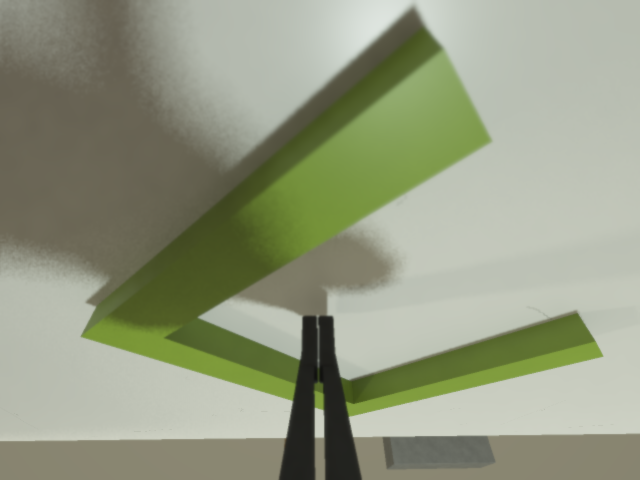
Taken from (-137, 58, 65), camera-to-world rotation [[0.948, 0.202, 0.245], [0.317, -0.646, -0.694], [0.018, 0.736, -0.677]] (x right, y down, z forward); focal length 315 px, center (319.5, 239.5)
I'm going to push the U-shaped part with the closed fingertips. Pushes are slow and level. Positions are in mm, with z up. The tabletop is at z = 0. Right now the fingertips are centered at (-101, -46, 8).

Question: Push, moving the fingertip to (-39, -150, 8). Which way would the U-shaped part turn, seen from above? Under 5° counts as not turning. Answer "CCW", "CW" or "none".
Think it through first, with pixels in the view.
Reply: The push goes from (317, 326) to (359, 411).
In the view, it goes mostly down.
The center of mass is at (330, 345). Projected to the push's height, it's at (330, 350).
The push's line passes through the center of mass.
Pushing down, through the center of mass, slides it with almost no turn.
Answer: none
